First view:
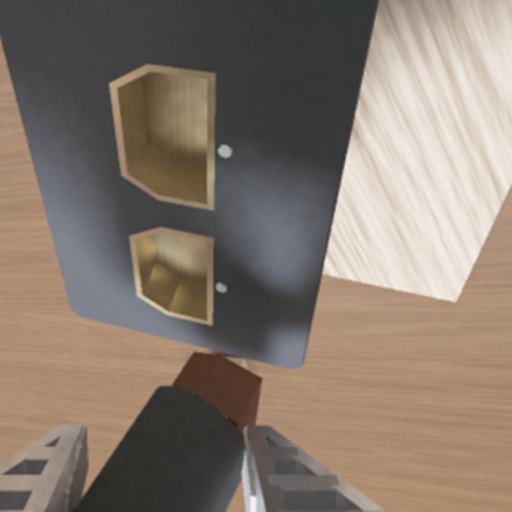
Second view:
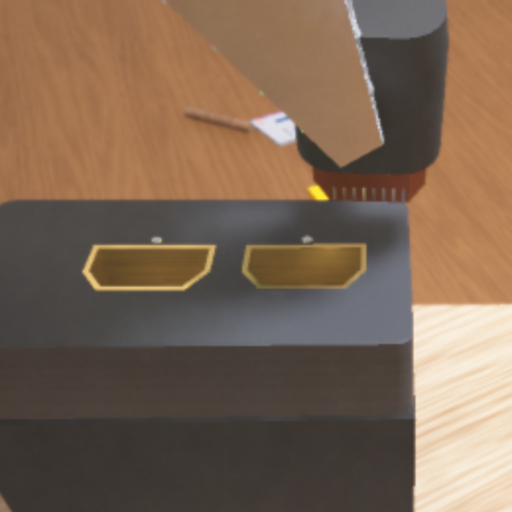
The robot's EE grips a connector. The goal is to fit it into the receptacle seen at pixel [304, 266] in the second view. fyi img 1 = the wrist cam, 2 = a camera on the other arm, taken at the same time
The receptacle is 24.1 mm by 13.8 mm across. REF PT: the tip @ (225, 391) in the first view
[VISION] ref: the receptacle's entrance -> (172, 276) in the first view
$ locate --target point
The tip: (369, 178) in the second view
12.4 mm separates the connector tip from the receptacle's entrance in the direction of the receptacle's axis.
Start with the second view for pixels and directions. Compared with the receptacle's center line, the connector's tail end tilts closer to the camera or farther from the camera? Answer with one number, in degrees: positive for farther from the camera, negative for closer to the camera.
-15
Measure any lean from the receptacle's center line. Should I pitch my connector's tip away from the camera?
No.
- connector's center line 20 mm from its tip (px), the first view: (166, 492)
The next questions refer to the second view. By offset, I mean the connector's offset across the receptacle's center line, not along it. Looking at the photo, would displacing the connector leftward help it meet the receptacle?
Yes
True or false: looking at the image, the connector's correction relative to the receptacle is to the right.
False
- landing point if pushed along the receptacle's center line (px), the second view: (371, 230)
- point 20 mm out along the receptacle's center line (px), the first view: (135, 368)
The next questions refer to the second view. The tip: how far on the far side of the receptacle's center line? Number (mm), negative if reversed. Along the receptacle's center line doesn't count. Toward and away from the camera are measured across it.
12.6
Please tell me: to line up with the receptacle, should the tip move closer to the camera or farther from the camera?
closer
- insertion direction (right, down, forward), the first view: [0.28, -0.62, 0.73]
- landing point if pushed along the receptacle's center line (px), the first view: (240, 335)
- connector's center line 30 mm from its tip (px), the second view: (366, 48)
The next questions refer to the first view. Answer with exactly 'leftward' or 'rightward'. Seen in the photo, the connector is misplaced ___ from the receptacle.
rightward
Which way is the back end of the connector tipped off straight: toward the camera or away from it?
The back end is tipped away from the camera.
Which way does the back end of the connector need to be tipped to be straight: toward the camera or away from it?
The back end needs to be tipped toward the camera.
